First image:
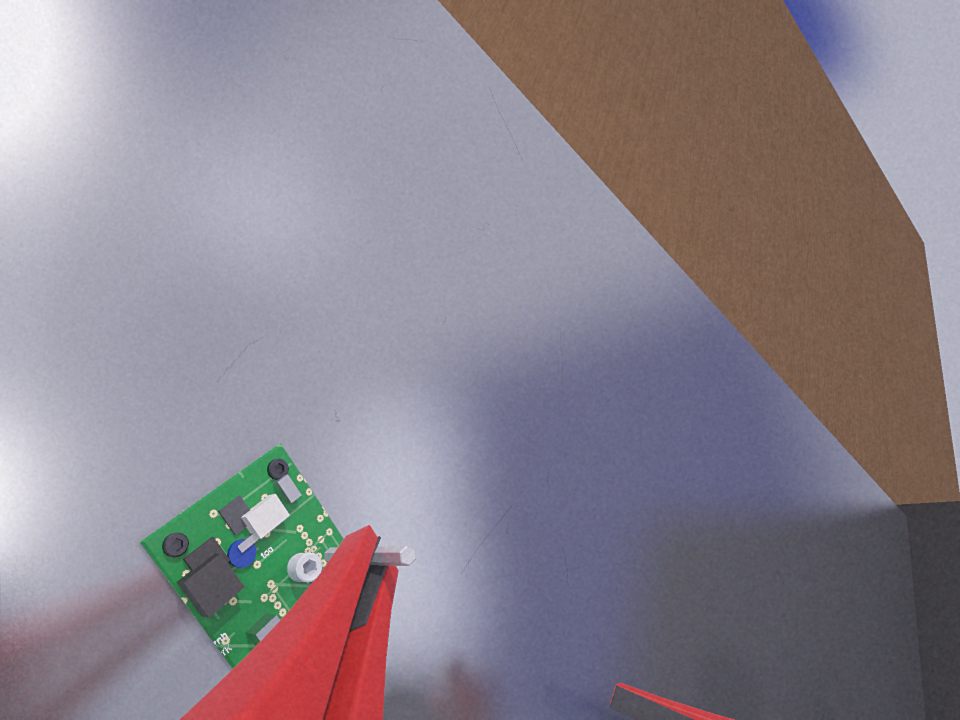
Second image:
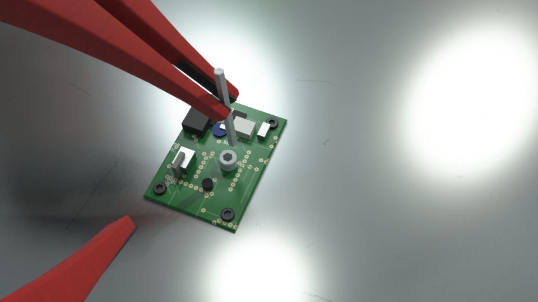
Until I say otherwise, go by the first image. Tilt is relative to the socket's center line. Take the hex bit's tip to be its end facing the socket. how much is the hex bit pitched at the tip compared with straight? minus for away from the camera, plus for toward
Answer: -6.4°
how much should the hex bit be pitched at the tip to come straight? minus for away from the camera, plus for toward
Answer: +6.4°
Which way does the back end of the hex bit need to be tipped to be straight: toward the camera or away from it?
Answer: The back end needs to be tipped away from the camera.
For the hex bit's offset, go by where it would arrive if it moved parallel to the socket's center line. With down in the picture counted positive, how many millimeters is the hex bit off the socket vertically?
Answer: -3 mm
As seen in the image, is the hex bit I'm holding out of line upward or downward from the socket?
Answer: upward
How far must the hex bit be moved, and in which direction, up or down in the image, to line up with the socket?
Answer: 3 mm down
